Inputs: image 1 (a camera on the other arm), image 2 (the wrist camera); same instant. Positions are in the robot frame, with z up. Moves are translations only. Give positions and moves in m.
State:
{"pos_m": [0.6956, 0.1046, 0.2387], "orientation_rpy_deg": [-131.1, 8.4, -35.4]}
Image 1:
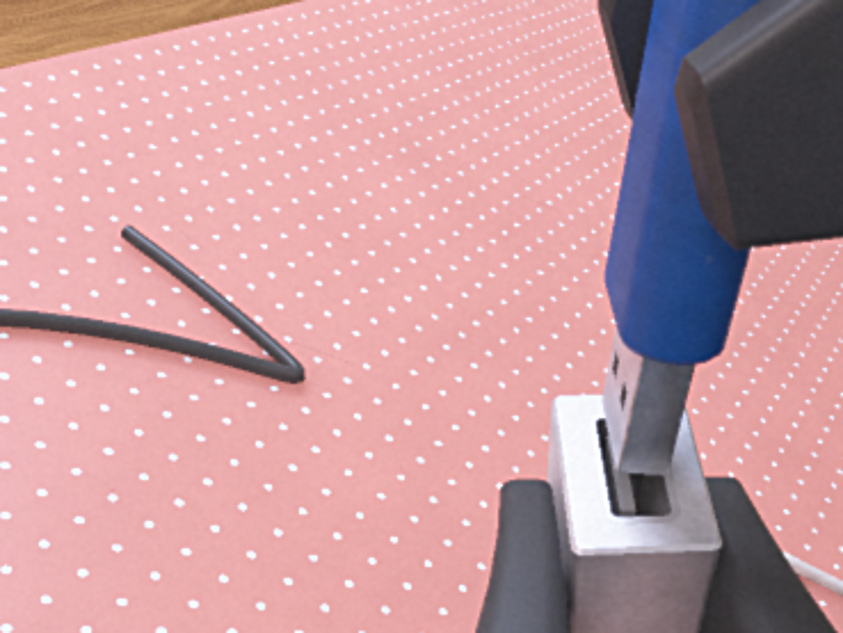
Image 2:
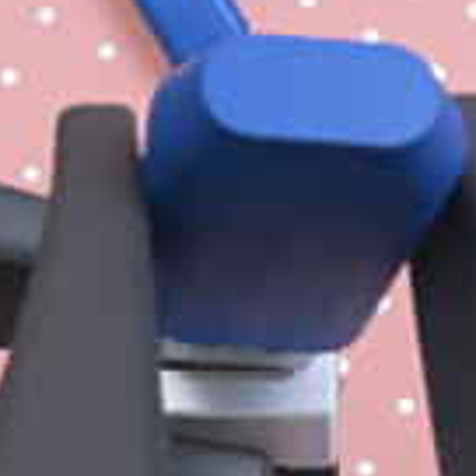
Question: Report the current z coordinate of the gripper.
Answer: 0.2387
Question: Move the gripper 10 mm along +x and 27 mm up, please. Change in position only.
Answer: [0.0100, 0.0000, 0.0270]
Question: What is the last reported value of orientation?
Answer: [-131.1, 8.4, -35.4]
